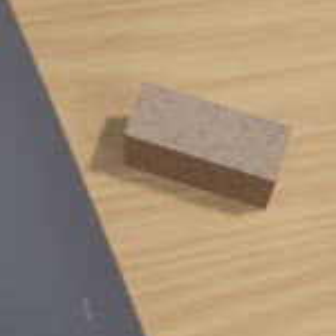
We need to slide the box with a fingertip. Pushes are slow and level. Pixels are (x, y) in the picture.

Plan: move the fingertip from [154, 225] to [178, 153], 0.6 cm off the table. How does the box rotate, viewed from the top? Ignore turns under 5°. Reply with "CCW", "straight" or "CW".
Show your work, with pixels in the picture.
In the picture, it goes mostly up.
The center of mass is at [205, 146]. Projected to the push's height, it's at [203, 157].
The push's line passes left of the center of mass.
Pushing up, left of the center of mass, turns it clockwise.
Answer: CW
